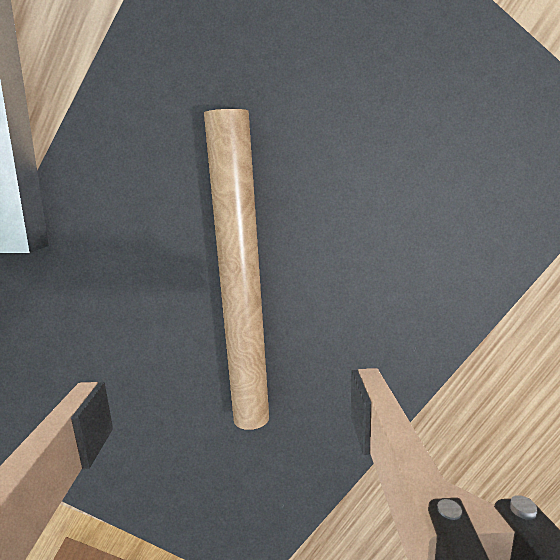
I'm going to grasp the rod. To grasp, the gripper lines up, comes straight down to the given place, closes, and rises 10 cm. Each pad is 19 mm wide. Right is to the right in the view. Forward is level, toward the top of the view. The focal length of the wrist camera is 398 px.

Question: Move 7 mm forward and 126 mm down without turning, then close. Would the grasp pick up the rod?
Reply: Yes
